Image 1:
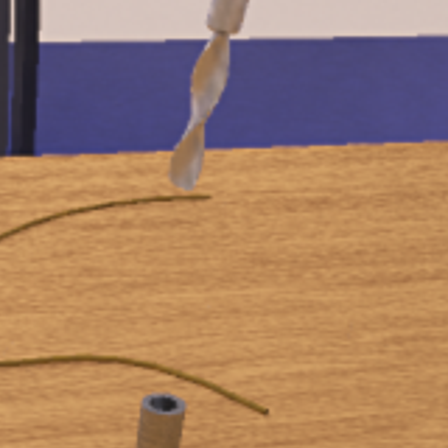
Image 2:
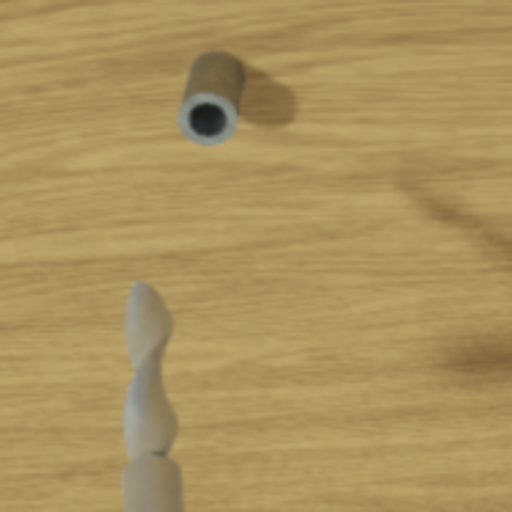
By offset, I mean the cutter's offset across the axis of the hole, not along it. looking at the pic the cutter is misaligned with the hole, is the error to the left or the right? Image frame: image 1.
to the left

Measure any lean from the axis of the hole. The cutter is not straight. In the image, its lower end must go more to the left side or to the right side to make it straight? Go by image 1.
right

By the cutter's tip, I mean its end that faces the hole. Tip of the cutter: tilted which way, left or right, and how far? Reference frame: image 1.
8° to the left

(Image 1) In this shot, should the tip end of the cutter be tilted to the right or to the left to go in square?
It should be tilted to the right.
